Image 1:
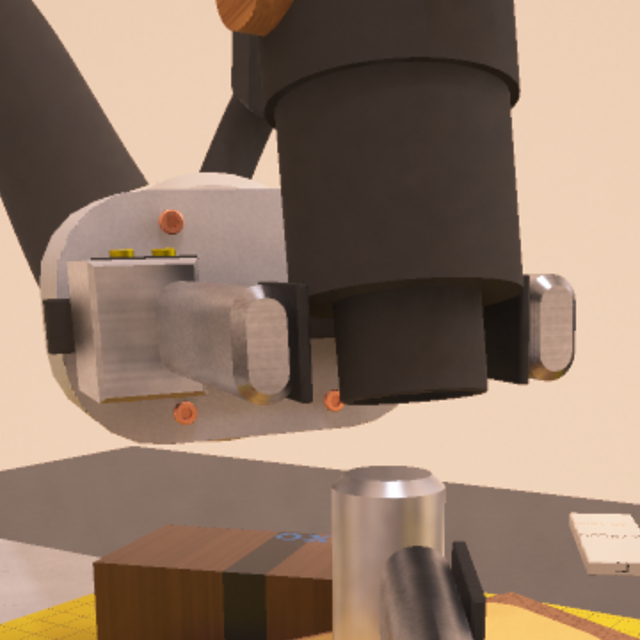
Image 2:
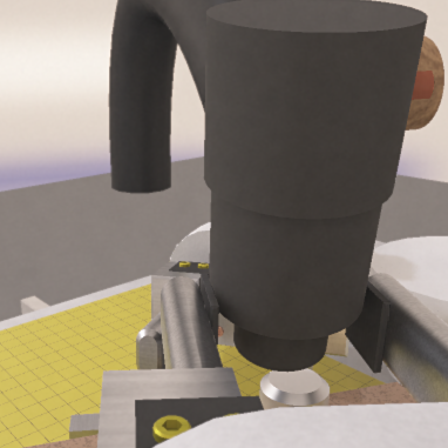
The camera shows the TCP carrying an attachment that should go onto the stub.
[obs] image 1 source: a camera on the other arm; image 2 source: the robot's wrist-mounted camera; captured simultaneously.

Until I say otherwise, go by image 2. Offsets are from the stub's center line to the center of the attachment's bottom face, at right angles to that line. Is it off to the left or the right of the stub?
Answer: left
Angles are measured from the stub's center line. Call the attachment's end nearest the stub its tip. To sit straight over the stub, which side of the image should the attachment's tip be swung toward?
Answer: Right
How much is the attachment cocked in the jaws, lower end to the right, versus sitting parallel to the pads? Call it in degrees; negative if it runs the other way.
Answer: 2
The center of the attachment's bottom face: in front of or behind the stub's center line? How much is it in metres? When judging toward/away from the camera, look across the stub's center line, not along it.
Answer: in front, 0.0016 m
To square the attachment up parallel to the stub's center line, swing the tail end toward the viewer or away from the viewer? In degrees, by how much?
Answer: away, 11°
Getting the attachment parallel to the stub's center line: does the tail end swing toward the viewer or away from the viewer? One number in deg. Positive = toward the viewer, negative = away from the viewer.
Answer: -11
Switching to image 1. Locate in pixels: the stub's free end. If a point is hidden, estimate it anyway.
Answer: [388, 473]
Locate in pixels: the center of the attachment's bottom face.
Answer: [414, 398]
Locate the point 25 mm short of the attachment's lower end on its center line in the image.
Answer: [401, 230]
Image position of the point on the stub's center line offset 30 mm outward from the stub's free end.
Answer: [388, 268]
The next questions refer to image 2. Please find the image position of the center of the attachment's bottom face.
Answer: [279, 341]
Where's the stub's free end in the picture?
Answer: [294, 379]
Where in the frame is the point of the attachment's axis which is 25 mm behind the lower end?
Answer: [288, 252]
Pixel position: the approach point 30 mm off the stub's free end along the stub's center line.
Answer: [300, 266]
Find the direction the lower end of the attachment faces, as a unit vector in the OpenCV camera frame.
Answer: [0.01, 0.86, 0.52]
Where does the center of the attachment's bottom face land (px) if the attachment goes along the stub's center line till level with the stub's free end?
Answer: [277, 381]
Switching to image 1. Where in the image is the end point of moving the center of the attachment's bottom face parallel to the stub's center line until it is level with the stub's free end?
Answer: [413, 470]
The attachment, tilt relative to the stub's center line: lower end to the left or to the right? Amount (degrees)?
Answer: right, 5°
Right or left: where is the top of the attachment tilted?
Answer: left
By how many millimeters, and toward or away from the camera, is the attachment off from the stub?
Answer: 2.2 mm away from the camera.
